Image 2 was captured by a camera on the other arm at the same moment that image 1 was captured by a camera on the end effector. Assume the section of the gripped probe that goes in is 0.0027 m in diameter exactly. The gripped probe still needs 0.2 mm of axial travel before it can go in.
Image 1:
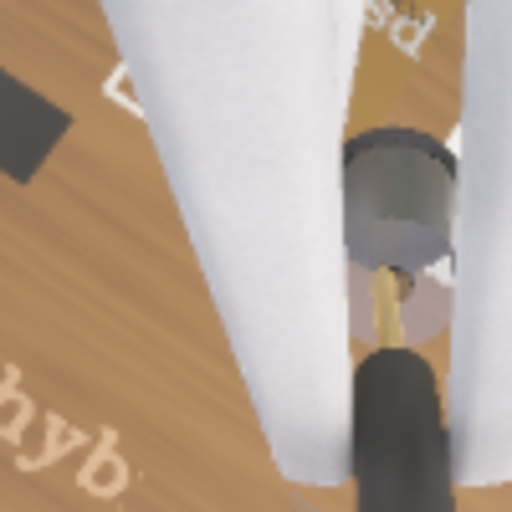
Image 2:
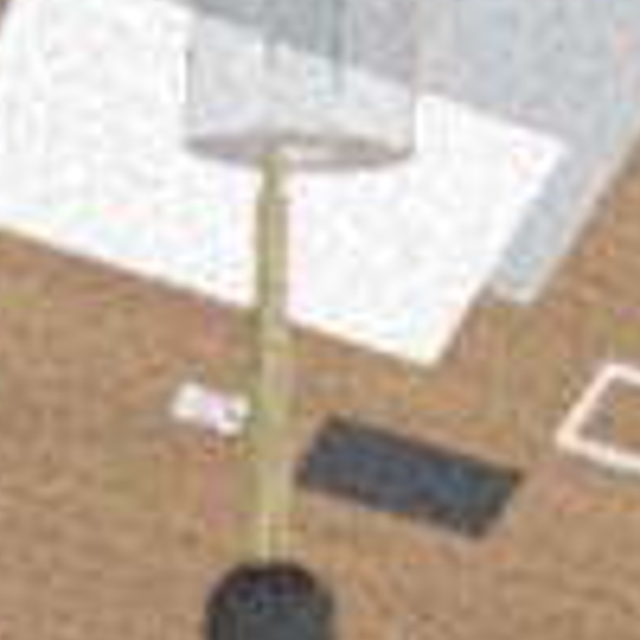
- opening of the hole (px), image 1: (393, 285)
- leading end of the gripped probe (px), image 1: (381, 266)
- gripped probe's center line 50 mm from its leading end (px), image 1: (404, 490)
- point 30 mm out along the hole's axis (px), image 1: (391, 425)
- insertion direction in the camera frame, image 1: [-0.02, -0.59, 0.81]
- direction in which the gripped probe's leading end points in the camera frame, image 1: [-0.08, -0.53, 0.84]
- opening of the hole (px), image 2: (298, 153)
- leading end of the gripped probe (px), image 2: (273, 148)
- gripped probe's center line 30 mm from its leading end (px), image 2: (269, 593)
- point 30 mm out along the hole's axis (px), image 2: (280, 591)
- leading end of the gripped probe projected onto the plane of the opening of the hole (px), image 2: (273, 146)
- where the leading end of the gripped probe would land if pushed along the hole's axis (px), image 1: (381, 265)
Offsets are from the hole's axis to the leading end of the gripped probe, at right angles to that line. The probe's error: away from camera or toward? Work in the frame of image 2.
Toward the camera.
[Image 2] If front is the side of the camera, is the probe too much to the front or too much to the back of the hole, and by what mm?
Too much to the front, 2.1 mm.
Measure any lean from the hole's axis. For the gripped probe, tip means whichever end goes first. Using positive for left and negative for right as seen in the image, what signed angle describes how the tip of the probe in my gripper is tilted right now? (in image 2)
2°
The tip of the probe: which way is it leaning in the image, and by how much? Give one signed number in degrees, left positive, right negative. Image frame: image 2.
2°
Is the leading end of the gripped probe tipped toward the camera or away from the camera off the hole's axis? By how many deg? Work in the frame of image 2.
away, 5°
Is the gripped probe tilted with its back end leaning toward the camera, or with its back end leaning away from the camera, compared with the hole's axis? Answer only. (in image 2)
toward
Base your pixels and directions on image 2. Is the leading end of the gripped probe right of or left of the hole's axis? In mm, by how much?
left, 1.8 mm
